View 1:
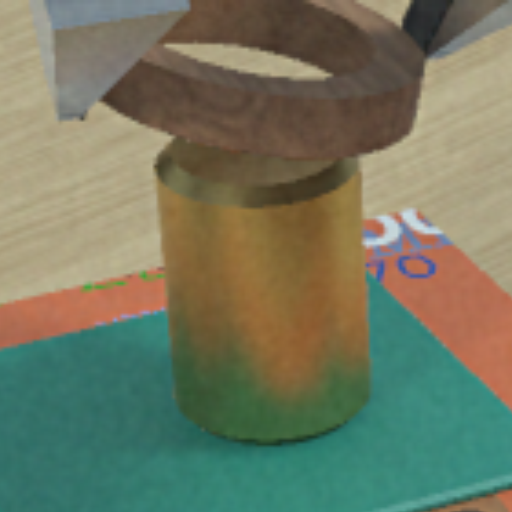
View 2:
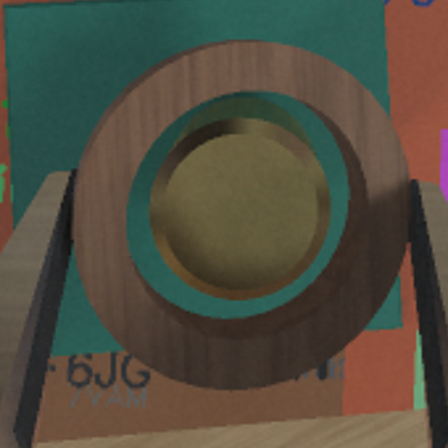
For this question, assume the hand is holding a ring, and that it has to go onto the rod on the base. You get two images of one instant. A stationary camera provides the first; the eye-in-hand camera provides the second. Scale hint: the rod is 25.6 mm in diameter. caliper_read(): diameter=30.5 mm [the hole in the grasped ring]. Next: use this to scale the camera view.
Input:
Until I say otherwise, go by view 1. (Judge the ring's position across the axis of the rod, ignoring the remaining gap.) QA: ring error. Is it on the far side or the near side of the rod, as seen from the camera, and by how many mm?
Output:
Far side, 2.6 mm

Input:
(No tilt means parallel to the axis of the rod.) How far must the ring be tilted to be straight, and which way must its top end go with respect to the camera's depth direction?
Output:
4 degrees, top end toward the camera

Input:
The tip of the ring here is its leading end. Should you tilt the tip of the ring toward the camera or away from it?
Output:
away

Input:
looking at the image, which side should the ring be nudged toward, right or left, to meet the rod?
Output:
right

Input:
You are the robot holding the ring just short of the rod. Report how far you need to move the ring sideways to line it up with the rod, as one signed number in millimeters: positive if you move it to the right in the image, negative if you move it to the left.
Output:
+1.0 mm

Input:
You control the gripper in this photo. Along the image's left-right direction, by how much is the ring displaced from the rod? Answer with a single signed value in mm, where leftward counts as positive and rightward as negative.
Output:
+1.0 mm

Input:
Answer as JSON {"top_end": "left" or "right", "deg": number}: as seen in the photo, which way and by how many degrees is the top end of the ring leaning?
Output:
{"top_end": "right", "deg": 12}

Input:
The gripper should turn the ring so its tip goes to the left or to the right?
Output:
So the tip goes to the right.
